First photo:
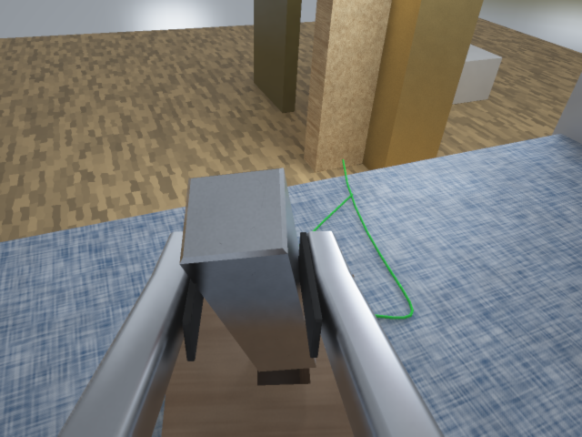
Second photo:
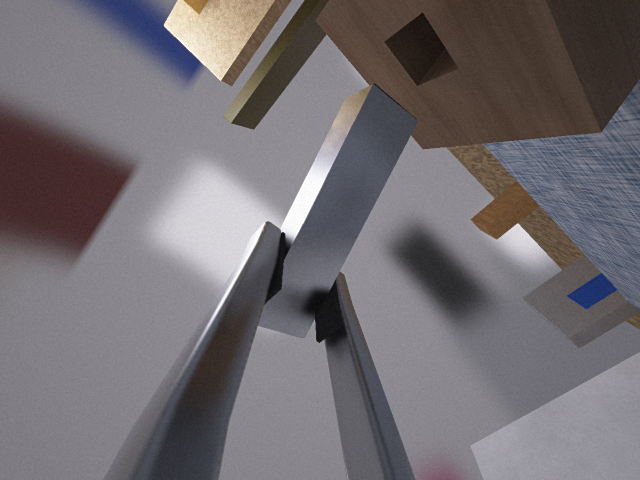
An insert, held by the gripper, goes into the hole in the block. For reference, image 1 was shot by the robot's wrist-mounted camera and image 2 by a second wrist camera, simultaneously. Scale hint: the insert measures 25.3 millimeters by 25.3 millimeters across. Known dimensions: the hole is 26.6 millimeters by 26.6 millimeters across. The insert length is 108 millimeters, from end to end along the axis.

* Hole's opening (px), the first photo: (283, 357)
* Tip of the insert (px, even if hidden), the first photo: (286, 341)
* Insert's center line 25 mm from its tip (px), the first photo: (279, 323)
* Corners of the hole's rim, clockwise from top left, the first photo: (257, 332), (306, 331), (310, 383), (257, 385)
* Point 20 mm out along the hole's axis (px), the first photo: (285, 346)
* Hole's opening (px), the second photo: (419, 54)
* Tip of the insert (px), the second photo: (381, 107)
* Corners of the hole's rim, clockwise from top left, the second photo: (384, 41), (422, 12), (458, 68), (417, 85)
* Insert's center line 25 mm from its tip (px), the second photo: (354, 158)
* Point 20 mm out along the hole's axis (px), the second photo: (393, 90)
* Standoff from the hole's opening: 30 mm
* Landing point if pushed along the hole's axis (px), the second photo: (420, 54)
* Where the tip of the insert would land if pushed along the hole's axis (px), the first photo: (282, 358)

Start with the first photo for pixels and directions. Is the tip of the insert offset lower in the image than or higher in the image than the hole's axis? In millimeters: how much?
0 mm

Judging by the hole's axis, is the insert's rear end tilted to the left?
Yes
